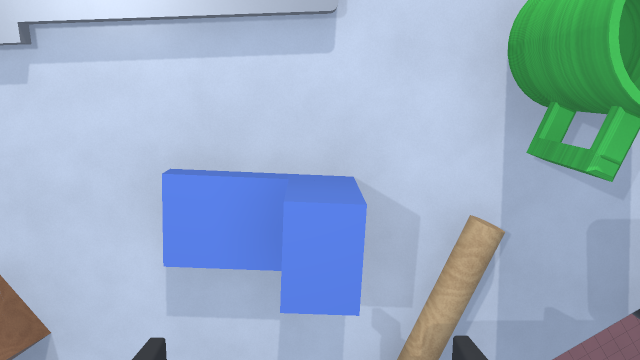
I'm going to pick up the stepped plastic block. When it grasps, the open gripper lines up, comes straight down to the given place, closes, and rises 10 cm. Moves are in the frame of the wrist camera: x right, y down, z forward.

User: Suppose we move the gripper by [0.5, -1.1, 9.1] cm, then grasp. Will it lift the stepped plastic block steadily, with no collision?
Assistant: Yes.

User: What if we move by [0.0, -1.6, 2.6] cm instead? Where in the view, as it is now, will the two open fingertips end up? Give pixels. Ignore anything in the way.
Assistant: [191, 275] and [430, 274]
